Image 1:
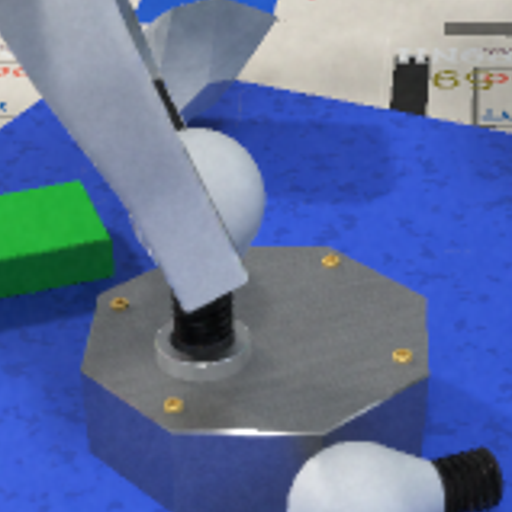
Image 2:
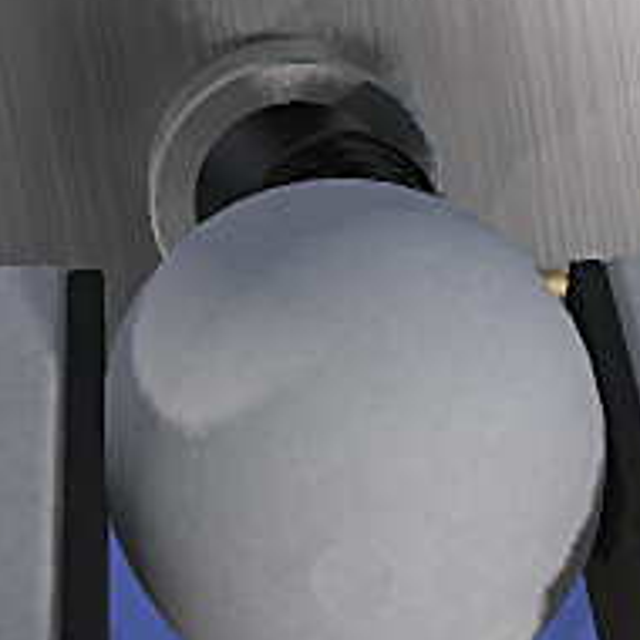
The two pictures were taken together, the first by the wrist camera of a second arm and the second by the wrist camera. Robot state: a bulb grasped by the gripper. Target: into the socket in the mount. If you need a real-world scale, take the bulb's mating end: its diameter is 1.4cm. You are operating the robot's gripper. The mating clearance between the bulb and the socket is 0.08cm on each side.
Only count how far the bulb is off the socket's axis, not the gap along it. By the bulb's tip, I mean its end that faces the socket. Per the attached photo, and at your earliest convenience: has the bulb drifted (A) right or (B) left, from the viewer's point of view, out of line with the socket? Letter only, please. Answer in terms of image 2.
A
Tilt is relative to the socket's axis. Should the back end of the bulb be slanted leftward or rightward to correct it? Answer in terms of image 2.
It should be slanted rightward.
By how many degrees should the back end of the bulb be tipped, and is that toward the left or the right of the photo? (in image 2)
5.6°, toward the right.
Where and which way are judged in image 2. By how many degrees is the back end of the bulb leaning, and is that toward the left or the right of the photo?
5.6°, toward the left.
